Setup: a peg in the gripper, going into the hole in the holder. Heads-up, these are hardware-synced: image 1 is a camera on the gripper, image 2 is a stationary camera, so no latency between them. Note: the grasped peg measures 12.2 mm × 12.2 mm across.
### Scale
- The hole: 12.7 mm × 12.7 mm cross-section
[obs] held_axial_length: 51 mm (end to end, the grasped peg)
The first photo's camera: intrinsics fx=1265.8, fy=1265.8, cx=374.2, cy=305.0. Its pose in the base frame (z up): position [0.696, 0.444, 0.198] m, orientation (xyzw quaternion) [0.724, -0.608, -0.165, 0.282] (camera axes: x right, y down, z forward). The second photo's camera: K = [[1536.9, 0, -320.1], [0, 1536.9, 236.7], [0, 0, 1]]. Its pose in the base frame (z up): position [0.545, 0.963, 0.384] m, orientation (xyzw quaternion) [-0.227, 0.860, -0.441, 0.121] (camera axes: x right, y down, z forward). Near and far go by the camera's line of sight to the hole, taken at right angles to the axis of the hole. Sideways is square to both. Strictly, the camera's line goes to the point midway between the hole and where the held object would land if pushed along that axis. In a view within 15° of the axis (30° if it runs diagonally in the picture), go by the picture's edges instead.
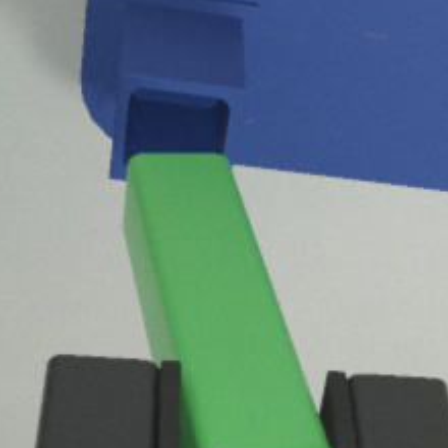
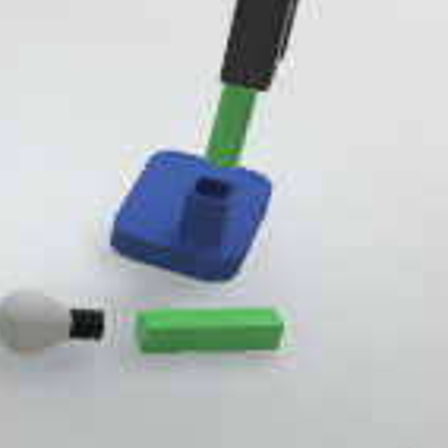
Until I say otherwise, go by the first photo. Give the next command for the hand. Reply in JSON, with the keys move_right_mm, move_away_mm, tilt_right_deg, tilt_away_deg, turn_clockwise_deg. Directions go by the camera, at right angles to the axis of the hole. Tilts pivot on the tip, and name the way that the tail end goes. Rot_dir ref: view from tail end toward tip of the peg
{"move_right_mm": -0.2, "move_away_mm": -0.9, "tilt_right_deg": -10, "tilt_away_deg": -1, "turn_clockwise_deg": 2}
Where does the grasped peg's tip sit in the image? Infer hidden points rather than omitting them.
(175, 193)
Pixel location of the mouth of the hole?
(175, 136)
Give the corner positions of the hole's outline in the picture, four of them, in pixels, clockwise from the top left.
(130, 85), (232, 99), (218, 184), (121, 172)
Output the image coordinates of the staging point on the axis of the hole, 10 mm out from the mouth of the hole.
(174, 177)
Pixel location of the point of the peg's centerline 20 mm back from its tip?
(204, 295)
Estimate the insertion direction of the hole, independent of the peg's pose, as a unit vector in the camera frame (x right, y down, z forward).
[-0.10, -0.61, 0.79]
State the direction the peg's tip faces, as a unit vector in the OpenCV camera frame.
[-0.27, -0.62, 0.73]
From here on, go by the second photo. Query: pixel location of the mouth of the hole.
(212, 188)
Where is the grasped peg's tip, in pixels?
(221, 161)
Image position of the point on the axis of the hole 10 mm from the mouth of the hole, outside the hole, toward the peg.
(217, 166)
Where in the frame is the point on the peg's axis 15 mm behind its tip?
(231, 125)
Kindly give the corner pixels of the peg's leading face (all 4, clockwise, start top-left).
(209, 153), (238, 160), (233, 170), (204, 162)
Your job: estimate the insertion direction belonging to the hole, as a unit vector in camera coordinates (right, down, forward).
[0.01, 0.81, 0.58]
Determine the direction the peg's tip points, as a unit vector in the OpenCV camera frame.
[-0.09, 0.89, 0.45]
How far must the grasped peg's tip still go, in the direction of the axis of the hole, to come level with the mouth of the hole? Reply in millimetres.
12.3 mm
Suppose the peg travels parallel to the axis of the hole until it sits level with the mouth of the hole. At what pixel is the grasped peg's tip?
(215, 188)
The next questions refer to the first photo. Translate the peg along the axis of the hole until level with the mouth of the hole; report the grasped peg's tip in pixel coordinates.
(176, 142)
